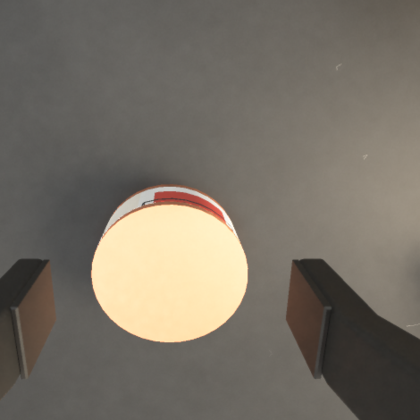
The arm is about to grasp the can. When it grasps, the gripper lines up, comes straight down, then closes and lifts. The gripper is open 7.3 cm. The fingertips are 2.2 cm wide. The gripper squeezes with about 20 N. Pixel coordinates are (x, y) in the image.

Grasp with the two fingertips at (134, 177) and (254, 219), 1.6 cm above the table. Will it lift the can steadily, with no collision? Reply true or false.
false
